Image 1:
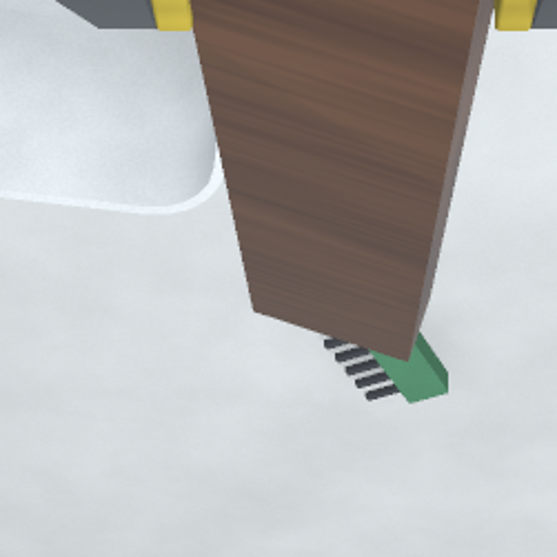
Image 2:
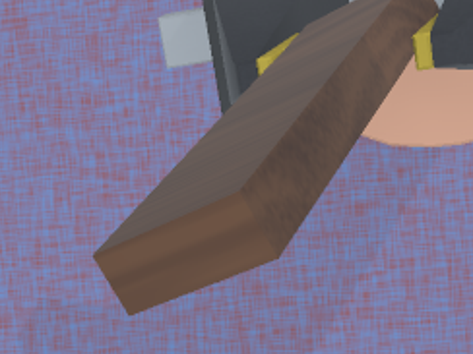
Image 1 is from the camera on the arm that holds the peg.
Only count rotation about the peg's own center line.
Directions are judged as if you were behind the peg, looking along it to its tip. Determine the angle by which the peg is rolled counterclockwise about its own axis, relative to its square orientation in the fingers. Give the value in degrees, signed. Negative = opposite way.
-18.5

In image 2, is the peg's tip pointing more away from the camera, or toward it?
Toward
